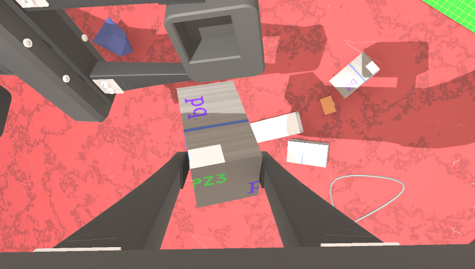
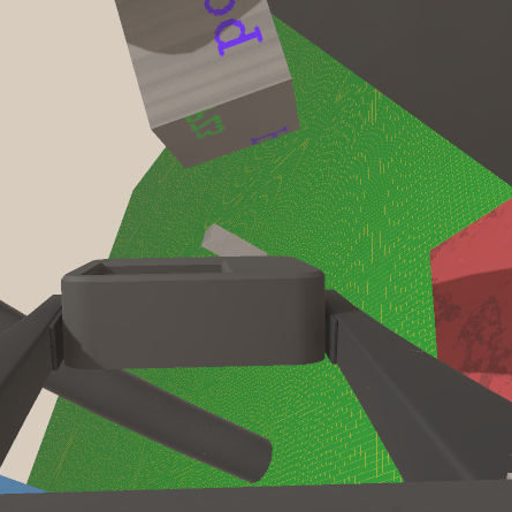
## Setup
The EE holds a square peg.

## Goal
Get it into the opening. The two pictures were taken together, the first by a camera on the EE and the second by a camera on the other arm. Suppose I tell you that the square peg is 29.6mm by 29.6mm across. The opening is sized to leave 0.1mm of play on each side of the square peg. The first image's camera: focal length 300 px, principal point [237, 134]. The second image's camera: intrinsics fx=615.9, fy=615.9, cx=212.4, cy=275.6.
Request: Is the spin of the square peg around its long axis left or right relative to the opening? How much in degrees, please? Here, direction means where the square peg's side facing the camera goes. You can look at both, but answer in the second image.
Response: 11° left
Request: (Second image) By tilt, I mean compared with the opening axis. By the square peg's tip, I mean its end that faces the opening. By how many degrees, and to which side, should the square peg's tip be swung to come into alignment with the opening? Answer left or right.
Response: 15 degrees, left
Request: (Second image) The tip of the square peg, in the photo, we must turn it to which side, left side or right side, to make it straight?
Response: left
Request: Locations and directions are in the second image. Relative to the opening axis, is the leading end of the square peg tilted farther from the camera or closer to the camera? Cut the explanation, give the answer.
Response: Closer
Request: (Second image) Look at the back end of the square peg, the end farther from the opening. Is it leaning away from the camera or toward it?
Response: Away
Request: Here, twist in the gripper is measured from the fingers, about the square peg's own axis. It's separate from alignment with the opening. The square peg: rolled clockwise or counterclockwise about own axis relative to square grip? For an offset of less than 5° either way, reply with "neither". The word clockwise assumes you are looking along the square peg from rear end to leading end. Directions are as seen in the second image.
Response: neither
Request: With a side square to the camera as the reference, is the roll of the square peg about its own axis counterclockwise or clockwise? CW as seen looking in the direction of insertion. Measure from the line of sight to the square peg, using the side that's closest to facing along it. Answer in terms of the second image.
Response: Clockwise
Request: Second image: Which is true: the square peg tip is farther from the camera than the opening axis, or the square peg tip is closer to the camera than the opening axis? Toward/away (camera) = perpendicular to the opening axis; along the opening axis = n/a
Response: Closer
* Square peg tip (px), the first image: [207, 106]
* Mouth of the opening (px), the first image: [208, 41]
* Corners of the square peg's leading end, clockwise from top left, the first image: [176, 88], [232, 80], [233, 121], [183, 129]
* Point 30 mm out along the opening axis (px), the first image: [207, 86]
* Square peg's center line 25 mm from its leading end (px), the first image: [215, 137]
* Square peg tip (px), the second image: [232, 129]
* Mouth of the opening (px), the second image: [160, 266]
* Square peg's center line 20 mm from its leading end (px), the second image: [207, 48]
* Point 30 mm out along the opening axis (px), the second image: [157, 135]
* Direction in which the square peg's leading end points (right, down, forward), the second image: [0.27, 0.95, -0.15]
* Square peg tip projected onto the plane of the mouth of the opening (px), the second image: [233, 267]
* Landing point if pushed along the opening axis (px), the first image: [208, 62]
